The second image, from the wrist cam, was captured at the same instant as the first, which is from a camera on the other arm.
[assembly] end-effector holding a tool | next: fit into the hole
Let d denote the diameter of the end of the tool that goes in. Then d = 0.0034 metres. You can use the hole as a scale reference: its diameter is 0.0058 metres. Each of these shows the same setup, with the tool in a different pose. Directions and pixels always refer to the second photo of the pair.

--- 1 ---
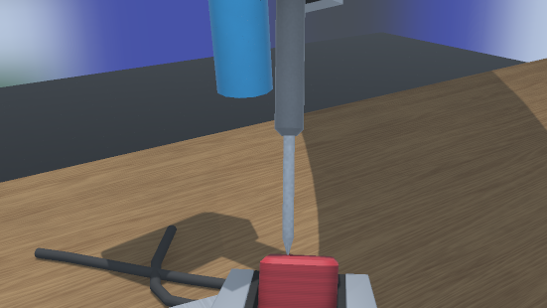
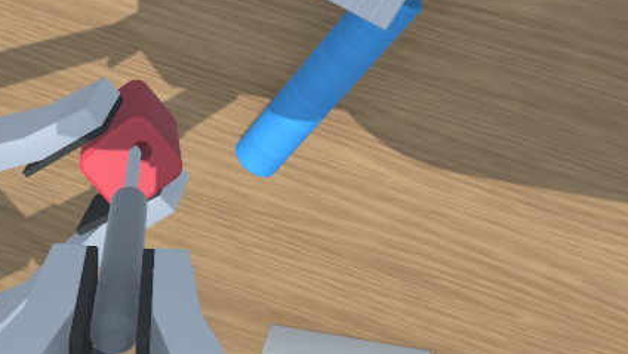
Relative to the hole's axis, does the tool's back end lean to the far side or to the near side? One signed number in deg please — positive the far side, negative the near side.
0
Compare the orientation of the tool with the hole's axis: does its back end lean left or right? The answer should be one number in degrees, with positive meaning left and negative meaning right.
+3
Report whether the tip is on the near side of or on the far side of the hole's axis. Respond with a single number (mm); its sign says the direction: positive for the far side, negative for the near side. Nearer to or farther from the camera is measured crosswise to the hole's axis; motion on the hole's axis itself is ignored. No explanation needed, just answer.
-1.5
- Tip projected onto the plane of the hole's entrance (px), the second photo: x=135, y=146

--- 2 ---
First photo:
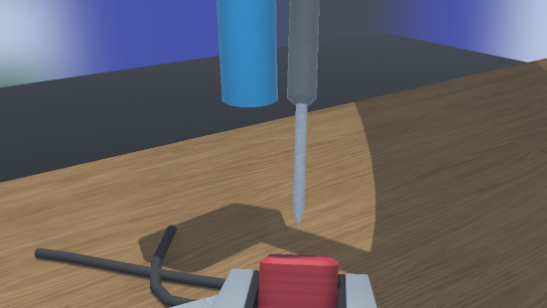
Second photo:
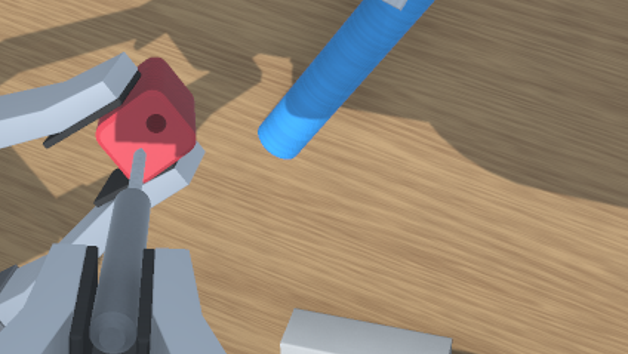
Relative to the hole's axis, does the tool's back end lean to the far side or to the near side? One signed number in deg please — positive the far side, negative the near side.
0
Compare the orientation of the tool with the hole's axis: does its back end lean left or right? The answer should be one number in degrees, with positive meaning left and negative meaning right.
+1
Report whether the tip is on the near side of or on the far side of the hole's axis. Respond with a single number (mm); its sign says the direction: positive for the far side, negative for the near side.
+4.5
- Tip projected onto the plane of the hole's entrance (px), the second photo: x=142, y=137

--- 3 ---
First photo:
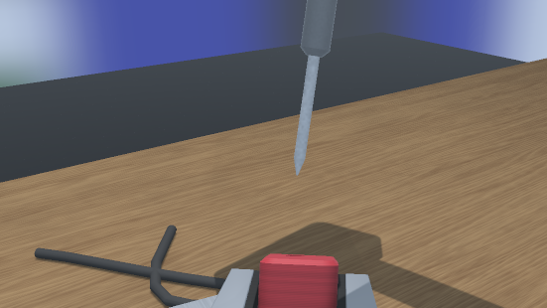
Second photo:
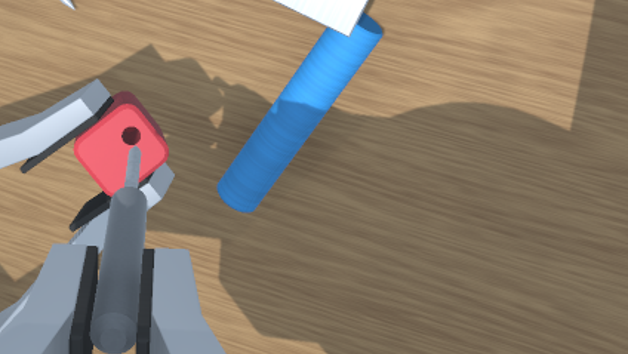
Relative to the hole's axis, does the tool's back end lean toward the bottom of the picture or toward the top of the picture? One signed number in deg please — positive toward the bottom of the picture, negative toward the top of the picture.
+11
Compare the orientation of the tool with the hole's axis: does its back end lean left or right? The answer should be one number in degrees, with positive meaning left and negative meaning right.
+4
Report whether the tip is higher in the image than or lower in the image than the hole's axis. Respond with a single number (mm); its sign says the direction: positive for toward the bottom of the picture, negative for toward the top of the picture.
-1.0
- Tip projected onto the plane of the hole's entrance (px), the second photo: x=132, y=132

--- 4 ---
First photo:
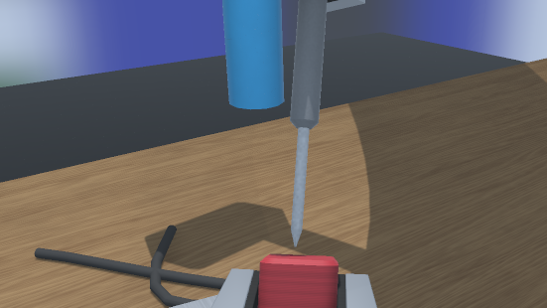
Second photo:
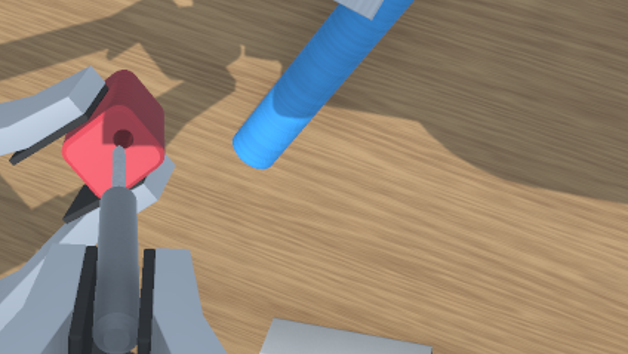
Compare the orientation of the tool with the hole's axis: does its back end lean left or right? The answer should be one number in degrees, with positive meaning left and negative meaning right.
-2
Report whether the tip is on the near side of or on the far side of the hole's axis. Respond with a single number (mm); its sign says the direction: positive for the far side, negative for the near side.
+1.0
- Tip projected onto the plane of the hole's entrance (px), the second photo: x=119, y=142
